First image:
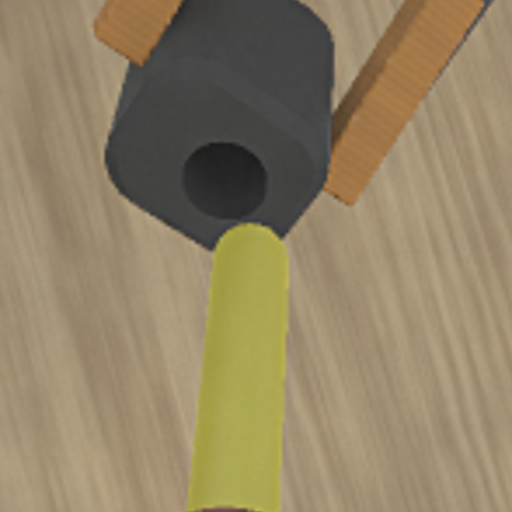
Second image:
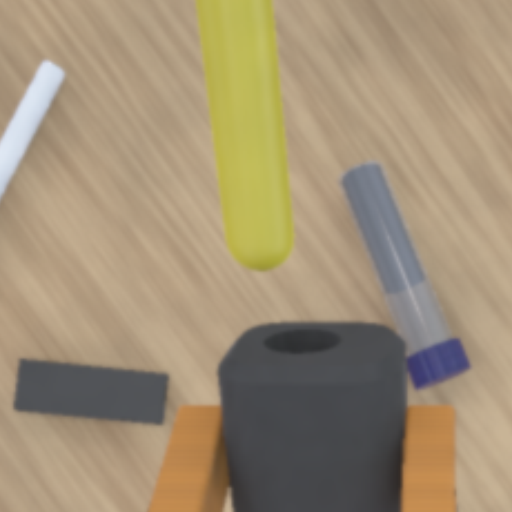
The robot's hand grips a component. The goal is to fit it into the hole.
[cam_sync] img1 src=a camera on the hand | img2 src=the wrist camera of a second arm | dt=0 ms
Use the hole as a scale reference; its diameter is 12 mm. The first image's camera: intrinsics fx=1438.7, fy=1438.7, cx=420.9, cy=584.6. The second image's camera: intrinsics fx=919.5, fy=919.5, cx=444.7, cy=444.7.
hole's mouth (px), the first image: [225, 181]
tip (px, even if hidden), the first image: [252, 242]
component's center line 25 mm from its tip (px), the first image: [244, 353]
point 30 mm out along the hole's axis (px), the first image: [207, 303]
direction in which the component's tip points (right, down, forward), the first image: [-0.04, -0.71, 0.70]
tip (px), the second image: [263, 269]
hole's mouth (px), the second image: [302, 340]
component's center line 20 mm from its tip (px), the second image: [248, 129]
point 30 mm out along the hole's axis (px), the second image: [289, 138]
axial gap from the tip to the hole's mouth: 11.3 mm
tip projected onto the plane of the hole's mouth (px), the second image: [269, 341]
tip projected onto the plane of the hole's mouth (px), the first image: [257, 199]

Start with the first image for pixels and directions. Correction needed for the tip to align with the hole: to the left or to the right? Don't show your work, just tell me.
left

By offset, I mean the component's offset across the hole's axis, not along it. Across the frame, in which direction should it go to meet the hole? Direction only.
left

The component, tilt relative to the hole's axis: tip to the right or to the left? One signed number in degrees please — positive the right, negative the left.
-1

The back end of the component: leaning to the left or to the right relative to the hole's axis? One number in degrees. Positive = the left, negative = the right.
-1

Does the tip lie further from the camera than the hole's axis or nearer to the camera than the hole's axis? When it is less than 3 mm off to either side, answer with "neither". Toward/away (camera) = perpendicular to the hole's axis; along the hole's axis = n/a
neither
